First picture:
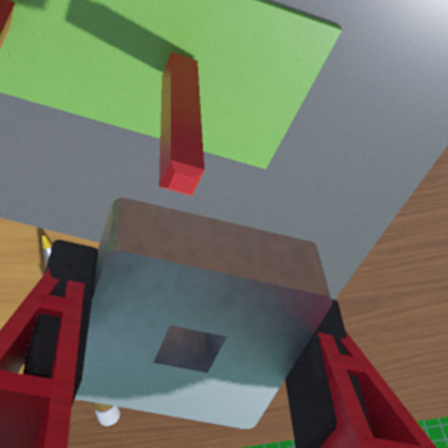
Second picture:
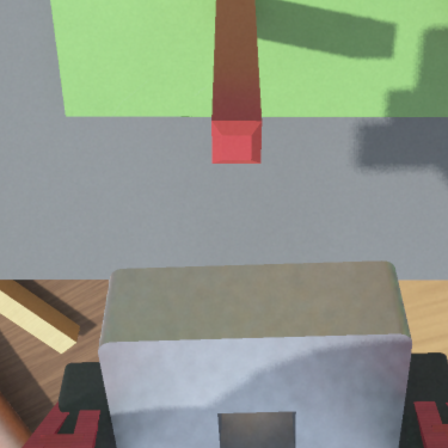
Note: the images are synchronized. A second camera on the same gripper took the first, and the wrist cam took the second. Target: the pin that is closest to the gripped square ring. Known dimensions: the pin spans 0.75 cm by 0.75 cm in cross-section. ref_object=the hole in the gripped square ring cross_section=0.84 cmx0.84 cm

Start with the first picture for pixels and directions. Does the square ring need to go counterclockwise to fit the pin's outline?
No
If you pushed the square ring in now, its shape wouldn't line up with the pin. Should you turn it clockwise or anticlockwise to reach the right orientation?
Turn it clockwise.
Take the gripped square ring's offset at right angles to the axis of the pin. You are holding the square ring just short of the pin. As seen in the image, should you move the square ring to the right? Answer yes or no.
No
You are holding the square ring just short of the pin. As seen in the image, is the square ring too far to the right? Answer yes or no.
Yes
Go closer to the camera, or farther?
Farther.
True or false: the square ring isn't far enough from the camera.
True
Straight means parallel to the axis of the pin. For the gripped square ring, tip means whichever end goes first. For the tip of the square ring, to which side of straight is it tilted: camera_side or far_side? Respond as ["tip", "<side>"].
["tip", "far_side"]
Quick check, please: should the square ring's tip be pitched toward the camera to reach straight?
Yes
